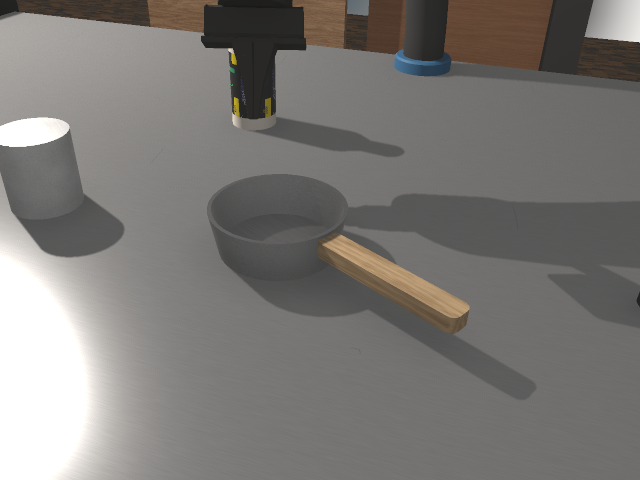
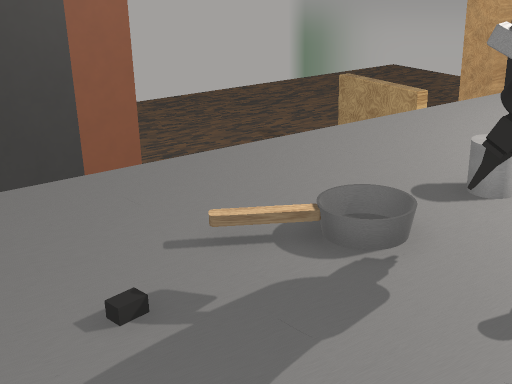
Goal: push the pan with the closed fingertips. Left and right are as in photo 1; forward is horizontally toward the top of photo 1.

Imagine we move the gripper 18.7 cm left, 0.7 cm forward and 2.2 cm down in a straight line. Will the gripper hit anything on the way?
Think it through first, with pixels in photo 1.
Path of the gripper's tip: (253, 119) to (69, 133)
Height above the table: 7.4 cm to 5.2 cm
Nothing is in the way.
Answer: No.
